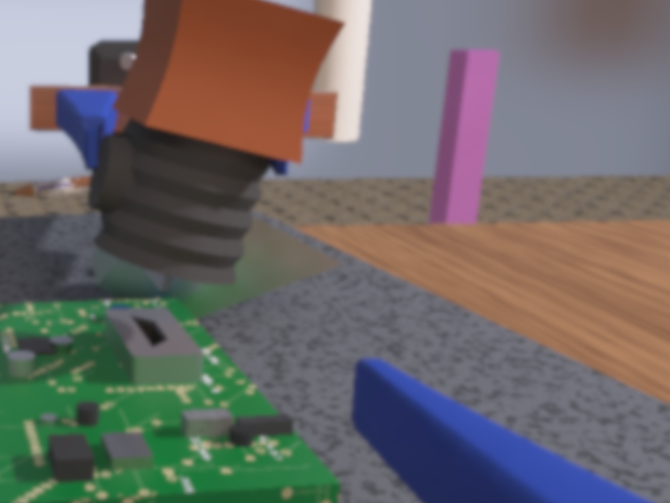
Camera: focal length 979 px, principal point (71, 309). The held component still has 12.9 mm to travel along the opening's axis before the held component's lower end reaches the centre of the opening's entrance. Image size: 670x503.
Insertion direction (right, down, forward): [-0.01, 0.95, 0.30]

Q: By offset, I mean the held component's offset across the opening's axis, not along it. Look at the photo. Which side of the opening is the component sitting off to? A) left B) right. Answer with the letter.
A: B

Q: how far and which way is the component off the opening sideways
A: 1.1 mm right
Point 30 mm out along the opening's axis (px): (156, 206)
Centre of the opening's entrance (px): (151, 330)
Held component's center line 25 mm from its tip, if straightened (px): (162, 175)
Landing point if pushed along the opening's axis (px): (155, 335)

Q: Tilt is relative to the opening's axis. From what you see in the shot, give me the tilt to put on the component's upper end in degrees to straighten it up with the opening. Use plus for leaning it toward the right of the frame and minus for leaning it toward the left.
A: -13°

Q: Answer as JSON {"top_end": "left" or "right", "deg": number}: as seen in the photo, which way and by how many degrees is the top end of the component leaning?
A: {"top_end": "right", "deg": 13}
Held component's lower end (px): (157, 282)
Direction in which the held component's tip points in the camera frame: [-0.25, 0.94, 0.24]
